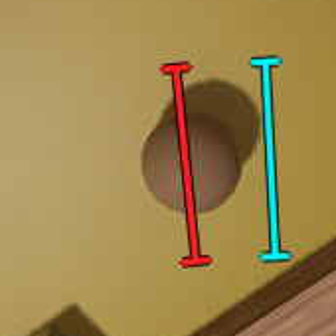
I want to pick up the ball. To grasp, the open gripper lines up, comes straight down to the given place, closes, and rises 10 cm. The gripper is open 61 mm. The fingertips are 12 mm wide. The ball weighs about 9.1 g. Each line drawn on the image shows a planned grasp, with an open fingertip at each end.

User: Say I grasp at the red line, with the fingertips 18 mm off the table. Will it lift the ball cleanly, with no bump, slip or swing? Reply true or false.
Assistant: true
